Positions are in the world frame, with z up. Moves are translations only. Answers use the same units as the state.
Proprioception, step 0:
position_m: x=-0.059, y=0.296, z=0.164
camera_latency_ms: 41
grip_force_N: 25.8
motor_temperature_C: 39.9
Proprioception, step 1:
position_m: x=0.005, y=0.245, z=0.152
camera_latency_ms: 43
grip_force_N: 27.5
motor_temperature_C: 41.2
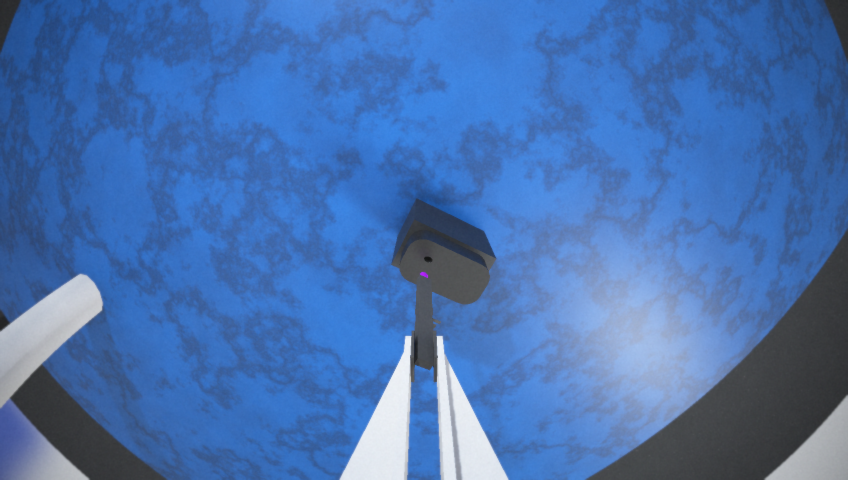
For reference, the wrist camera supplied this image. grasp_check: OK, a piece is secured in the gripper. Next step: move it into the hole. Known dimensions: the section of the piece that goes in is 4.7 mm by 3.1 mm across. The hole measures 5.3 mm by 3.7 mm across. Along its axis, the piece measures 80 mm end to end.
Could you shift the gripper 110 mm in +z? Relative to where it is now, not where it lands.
x=0.000, y=0.000, z=0.110
